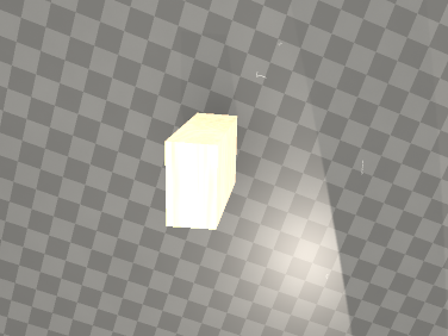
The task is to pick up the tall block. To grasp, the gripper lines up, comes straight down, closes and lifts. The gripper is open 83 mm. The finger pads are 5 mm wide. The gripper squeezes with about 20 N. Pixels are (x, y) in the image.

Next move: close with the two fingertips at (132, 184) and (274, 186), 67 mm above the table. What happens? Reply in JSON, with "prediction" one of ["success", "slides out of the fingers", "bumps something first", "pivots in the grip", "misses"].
{"prediction": "success"}
